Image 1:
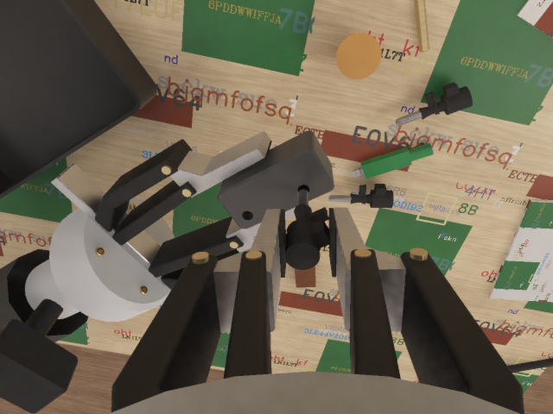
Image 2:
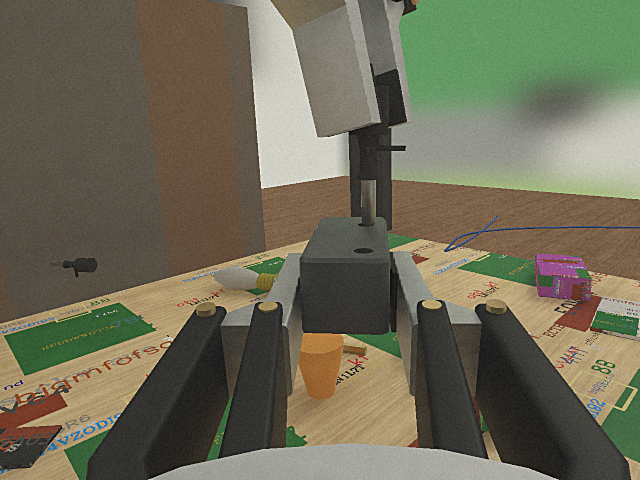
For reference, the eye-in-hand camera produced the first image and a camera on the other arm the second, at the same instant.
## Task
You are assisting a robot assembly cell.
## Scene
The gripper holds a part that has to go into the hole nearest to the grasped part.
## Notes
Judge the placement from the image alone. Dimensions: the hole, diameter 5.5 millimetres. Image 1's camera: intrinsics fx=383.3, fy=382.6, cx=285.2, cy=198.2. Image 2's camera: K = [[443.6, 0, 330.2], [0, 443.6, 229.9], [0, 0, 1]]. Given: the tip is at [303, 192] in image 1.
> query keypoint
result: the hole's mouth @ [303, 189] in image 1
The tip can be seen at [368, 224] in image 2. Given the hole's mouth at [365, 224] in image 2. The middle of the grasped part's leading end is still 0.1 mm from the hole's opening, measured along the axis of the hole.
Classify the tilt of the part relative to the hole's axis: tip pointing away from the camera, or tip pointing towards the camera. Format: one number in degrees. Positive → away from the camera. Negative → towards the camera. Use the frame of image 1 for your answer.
0
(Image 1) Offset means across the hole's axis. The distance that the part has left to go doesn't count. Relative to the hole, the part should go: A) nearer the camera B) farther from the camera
A
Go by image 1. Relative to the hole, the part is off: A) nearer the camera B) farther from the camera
B
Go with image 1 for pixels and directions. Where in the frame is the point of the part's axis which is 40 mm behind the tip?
[302, 247]
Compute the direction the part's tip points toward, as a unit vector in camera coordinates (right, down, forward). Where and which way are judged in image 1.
[0.04, -0.54, 0.84]
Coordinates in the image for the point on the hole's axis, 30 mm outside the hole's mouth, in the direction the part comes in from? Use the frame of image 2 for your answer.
[365, 136]
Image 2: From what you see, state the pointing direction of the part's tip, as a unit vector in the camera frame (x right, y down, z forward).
[0.02, 0.97, 0.24]
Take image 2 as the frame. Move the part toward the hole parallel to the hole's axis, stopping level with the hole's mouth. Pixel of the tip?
[368, 225]
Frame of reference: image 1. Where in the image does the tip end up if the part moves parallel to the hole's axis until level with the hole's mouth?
[303, 192]
